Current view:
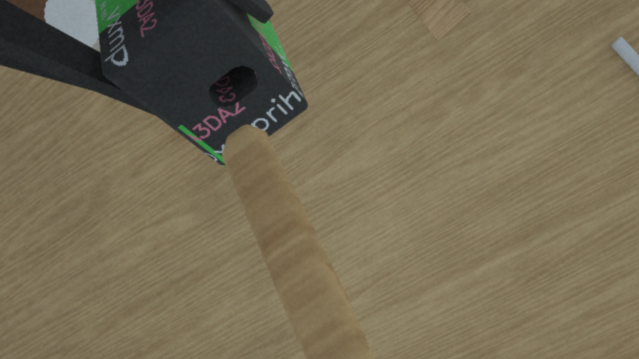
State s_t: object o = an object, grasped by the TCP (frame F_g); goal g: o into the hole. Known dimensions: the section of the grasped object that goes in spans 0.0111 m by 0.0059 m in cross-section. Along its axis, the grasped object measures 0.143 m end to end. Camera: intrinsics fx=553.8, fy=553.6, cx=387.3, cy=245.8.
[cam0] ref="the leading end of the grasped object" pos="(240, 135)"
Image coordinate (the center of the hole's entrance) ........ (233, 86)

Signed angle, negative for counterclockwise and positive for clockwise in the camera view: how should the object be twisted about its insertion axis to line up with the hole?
-4°
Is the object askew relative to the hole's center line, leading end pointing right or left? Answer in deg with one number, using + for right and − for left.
-4
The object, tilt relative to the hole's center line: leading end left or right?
Left
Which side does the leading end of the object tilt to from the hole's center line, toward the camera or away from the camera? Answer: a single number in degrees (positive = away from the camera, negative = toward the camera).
-1
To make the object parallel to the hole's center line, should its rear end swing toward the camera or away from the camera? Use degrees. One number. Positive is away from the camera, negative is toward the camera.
-1
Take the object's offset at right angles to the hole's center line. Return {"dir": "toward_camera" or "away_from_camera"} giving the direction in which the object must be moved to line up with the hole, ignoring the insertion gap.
{"dir": "away_from_camera"}
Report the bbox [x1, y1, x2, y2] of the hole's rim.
[208, 65, 258, 106]
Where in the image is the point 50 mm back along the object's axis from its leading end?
(321, 315)
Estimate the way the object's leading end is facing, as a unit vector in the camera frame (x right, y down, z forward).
[-0.42, -0.73, 0.54]
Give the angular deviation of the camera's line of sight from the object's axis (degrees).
41°
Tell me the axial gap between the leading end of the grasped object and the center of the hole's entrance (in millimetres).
23.3 mm
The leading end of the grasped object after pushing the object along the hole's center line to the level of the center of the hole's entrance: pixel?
(221, 75)
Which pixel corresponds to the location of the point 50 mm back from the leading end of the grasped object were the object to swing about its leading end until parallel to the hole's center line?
(299, 319)
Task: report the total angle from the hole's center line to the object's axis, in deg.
4°
